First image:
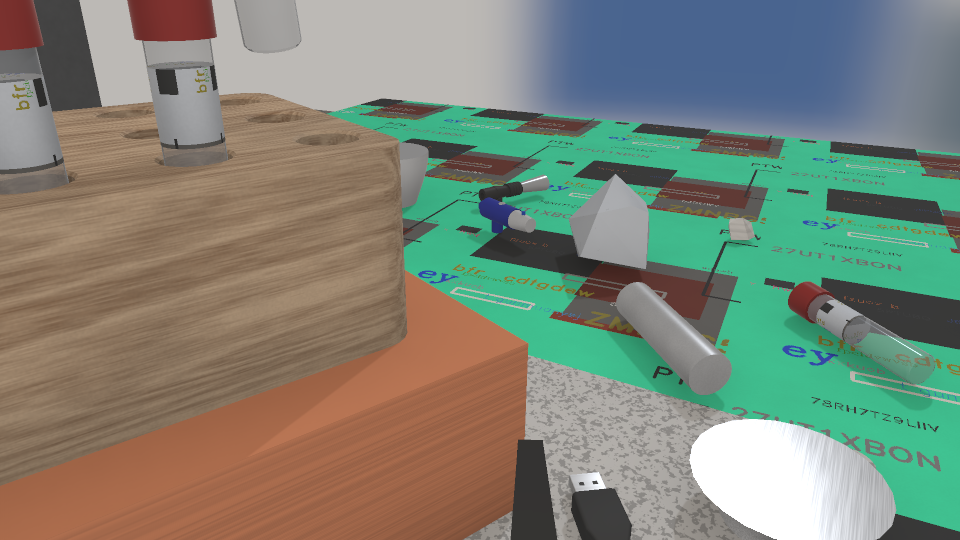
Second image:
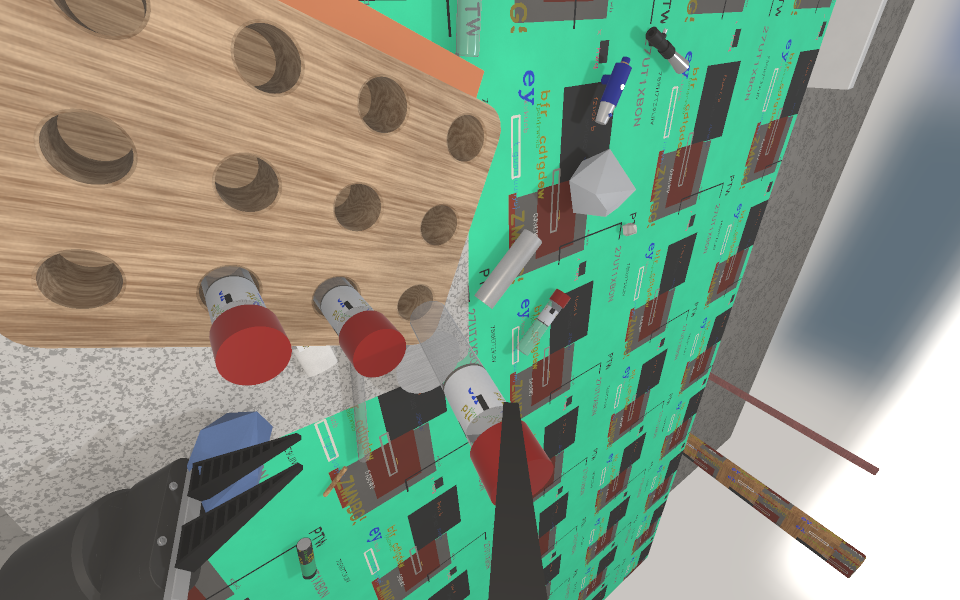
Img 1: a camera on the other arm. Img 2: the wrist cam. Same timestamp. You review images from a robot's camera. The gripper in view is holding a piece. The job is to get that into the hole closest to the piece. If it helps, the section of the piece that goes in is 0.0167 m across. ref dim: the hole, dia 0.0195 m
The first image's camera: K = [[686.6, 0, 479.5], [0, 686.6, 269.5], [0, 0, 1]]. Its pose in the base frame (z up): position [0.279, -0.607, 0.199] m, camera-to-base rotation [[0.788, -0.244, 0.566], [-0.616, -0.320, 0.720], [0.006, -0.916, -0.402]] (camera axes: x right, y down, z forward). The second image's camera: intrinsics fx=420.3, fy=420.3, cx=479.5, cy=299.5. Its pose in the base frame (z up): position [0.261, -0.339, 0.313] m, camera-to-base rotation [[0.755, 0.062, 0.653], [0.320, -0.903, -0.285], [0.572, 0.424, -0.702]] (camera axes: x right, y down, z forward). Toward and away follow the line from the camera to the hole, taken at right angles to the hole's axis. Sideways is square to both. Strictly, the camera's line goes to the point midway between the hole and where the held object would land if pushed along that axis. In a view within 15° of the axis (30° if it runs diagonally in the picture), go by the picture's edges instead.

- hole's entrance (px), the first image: (327, 137)
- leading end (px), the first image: (273, 45)
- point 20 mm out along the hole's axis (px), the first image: (321, 71)
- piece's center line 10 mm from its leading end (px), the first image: (266, 10)
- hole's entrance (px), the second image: (416, 303)
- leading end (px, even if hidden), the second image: (428, 316)
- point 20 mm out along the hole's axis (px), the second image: (436, 322)
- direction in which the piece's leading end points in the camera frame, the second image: [-0.41, -0.54, 0.74]
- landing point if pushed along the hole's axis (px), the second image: (399, 289)
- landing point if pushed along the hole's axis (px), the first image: (283, 138)
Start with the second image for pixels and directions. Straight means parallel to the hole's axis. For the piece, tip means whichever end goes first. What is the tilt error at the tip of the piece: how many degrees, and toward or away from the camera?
2° away from the camera
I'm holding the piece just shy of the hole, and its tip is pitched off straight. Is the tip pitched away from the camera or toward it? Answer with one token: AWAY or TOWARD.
AWAY
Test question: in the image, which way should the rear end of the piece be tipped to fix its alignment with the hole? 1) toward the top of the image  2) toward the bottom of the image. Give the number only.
1
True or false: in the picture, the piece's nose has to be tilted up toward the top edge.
False
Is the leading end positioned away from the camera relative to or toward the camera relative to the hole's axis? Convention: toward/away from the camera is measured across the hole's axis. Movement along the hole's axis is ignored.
toward
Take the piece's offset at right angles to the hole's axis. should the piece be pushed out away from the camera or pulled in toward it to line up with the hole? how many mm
pushed out away from the camera, 13 mm
